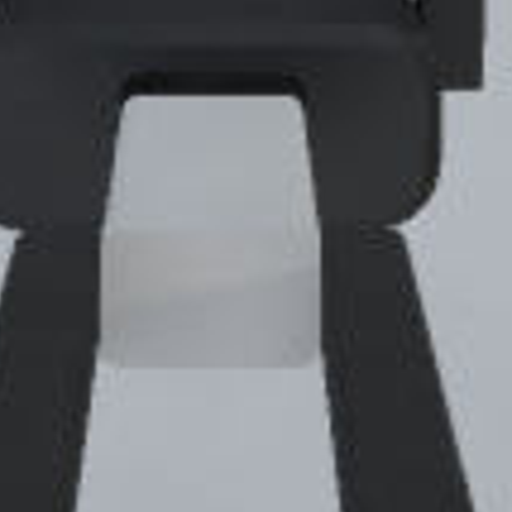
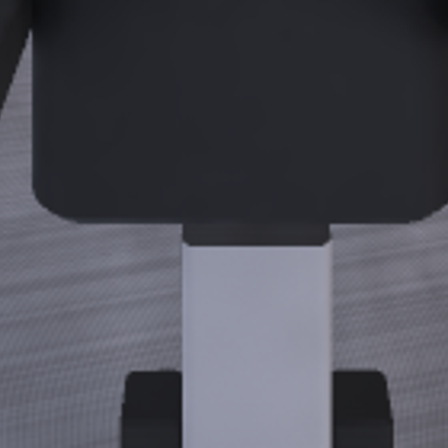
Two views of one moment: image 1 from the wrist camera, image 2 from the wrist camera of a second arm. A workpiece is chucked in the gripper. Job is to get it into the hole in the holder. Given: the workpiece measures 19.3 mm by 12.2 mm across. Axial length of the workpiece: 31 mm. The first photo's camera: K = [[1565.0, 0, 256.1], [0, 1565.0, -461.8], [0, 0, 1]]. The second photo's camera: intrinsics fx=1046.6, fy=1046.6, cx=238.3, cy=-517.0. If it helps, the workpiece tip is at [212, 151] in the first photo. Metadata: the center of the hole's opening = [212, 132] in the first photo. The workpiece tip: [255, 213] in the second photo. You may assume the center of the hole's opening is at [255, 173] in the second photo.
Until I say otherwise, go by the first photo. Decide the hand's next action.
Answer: It's lined up and straight, so slide it straight in.
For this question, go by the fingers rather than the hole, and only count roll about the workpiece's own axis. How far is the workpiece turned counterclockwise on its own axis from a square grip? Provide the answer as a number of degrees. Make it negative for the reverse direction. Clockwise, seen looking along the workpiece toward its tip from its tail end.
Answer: 0
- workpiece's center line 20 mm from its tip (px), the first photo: [211, 240]
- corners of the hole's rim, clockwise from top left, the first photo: [120, 72], [304, 73], [303, 191], [119, 190]
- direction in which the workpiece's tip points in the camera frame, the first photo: [-0.02, -0.03, 1.00]
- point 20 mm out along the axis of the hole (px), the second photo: [256, 325]
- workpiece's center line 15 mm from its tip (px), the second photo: [256, 327]
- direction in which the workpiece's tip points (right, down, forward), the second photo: [0.00, -1.00, 0.01]
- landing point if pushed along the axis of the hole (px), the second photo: [255, 173]
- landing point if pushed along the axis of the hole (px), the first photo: [212, 132]
